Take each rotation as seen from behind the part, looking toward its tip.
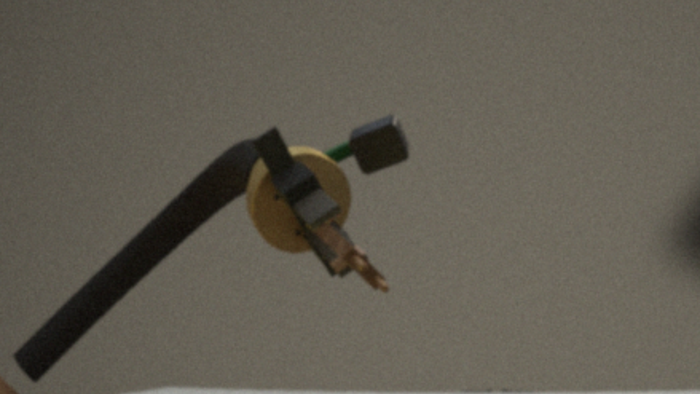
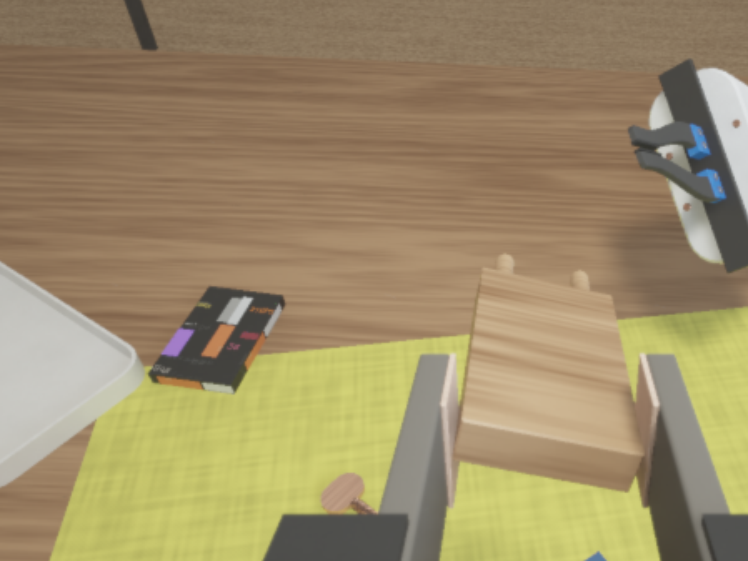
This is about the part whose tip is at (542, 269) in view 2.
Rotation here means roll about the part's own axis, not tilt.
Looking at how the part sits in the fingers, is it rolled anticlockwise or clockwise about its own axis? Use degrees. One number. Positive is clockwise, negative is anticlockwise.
13.8
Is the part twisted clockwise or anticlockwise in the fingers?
clockwise
